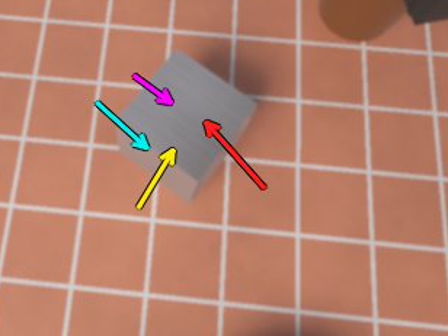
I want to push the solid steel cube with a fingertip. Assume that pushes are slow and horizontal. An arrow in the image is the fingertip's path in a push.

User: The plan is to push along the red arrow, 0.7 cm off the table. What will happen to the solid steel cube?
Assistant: It slides, and turns counterclockwise by about 40° (seen from above).
